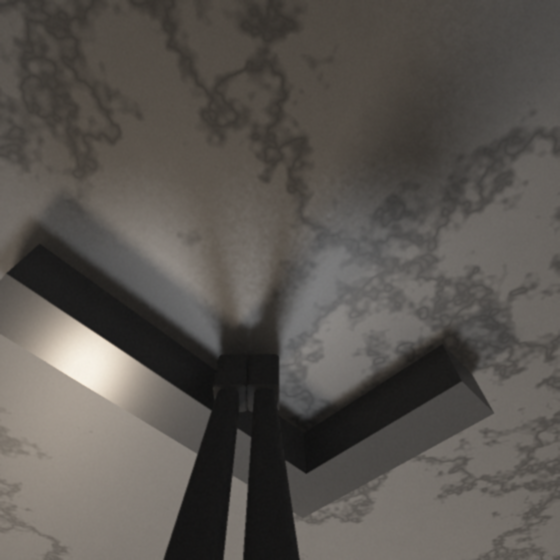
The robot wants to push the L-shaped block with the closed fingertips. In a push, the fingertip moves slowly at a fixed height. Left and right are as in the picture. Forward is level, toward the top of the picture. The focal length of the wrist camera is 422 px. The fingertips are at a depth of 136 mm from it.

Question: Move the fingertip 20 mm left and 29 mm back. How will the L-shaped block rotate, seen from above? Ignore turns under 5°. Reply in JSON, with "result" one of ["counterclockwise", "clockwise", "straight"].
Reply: {"result": "counterclockwise"}

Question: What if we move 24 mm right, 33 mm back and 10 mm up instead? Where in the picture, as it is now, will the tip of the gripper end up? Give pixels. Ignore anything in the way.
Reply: (322, 459)

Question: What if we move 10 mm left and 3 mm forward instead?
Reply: (216, 360)

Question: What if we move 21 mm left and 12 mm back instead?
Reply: (190, 395)
